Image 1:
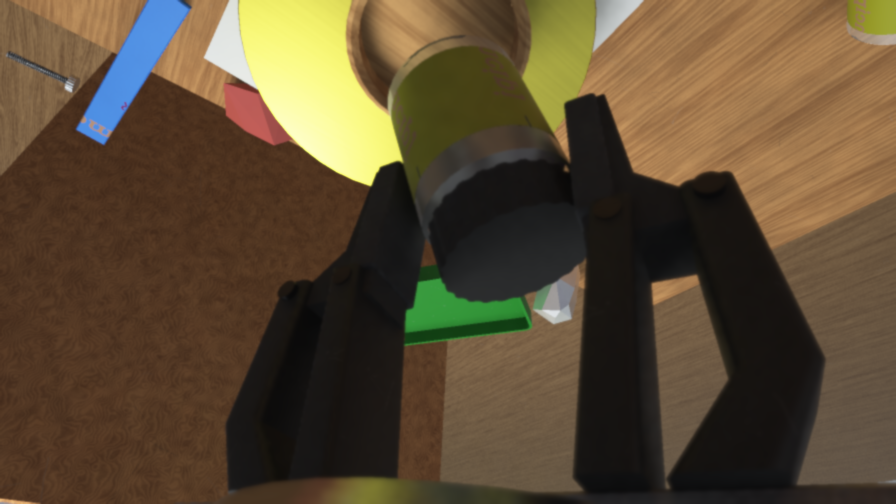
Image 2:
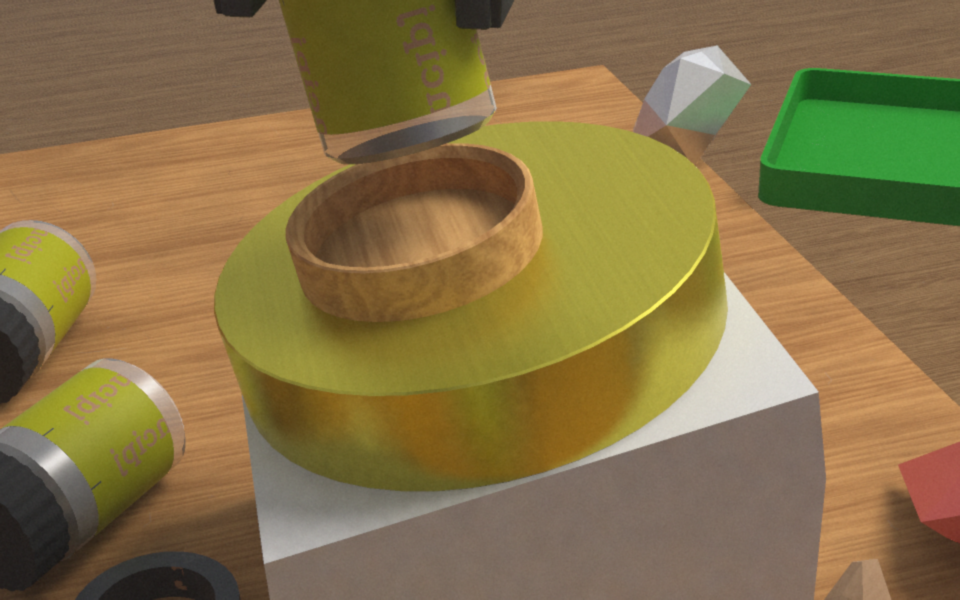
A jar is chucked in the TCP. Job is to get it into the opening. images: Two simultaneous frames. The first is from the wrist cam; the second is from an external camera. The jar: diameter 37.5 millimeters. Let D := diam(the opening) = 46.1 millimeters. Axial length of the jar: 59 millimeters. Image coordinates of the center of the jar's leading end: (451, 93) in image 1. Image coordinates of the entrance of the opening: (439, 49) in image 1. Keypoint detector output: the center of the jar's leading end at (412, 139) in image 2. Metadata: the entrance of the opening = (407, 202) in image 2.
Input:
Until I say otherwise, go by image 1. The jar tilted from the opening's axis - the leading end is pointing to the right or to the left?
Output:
Left

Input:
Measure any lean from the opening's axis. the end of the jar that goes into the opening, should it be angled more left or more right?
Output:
right

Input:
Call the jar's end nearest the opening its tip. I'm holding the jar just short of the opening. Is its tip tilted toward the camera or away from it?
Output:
Toward the camera.

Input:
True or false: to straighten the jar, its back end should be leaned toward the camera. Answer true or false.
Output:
true

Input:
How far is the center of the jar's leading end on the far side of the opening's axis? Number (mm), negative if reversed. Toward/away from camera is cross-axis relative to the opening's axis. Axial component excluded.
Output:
8.8

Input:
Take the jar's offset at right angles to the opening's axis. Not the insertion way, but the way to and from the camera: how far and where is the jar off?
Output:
8.8 mm too far from the camera

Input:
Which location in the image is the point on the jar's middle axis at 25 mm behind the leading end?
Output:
(476, 153)

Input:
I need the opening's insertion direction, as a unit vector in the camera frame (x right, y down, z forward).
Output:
[-0.06, -0.71, 0.71]

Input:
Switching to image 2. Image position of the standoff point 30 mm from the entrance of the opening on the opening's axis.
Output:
(373, 71)

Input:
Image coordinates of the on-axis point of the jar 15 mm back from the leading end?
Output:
(393, 70)

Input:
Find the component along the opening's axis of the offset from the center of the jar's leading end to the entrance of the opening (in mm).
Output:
10.1

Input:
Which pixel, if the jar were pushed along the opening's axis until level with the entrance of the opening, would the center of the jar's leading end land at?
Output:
(423, 181)

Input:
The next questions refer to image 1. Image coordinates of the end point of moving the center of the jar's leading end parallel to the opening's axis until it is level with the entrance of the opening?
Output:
(449, 77)
